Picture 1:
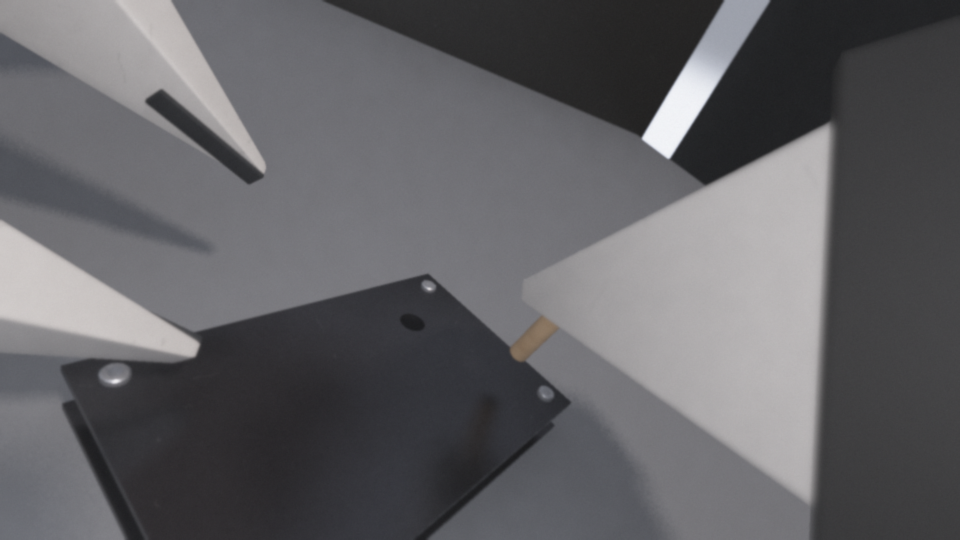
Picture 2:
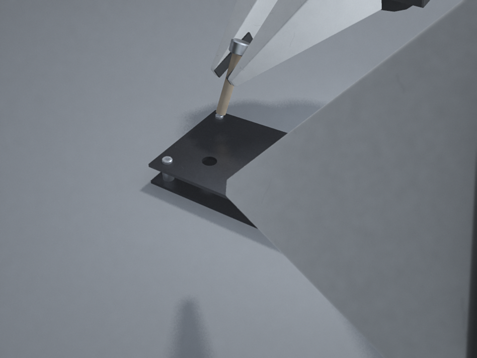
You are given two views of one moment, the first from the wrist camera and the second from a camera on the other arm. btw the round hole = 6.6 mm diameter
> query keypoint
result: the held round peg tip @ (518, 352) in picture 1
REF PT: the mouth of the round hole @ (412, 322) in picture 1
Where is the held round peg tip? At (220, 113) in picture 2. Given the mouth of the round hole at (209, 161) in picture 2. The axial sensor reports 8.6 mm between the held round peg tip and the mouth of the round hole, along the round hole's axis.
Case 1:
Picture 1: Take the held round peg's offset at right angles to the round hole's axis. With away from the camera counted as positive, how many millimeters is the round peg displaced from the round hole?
-2.7 mm
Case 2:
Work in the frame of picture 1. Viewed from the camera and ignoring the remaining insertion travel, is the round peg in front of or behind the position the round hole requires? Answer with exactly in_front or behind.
in_front
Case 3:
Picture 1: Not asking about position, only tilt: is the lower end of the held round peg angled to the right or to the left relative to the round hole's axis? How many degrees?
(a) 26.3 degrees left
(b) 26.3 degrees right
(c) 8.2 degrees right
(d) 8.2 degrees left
d
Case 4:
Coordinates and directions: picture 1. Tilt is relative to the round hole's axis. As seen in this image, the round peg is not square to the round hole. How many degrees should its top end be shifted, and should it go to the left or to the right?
8.2 degrees, to the left
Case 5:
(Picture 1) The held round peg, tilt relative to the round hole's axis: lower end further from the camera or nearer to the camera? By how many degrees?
13.2 degrees further
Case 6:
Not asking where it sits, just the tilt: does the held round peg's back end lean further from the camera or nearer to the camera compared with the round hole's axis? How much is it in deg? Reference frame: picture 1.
13.2 degrees nearer
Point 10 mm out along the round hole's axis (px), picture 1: (425, 291)
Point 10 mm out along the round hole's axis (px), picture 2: (209, 141)
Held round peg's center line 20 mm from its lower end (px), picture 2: (232, 71)
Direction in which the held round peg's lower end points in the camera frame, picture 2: [-0.30, 0.81, 0.51]
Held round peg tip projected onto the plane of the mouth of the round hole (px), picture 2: (220, 128)
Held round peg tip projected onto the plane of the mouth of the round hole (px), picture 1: (503, 377)
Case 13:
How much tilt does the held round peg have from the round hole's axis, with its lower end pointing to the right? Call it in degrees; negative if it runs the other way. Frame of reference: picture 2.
-13.6
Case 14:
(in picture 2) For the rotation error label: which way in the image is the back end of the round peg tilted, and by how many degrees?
Right, 13.6°
